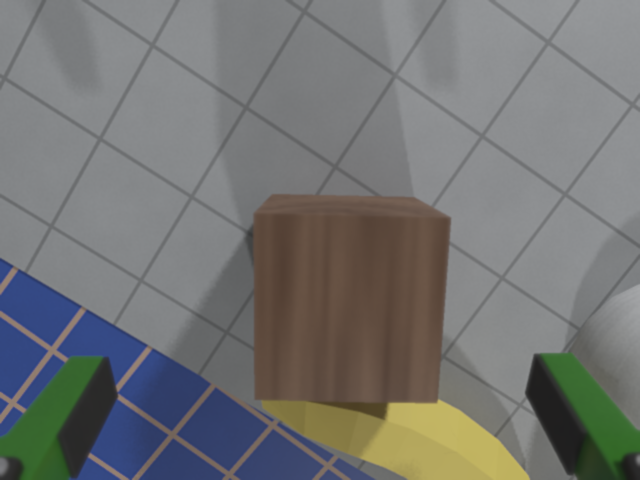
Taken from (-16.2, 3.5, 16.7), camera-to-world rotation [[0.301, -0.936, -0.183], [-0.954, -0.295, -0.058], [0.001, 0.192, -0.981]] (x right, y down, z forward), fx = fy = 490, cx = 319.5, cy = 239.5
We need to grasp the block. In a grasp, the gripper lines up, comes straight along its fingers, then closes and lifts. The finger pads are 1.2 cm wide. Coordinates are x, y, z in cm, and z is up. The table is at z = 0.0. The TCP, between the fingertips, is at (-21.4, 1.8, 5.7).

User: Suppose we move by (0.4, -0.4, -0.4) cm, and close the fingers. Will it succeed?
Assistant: No.

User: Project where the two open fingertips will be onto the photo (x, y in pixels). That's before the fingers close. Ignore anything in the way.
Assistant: (140, 358) and (544, 355)

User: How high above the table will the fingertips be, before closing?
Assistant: 5.3 cm
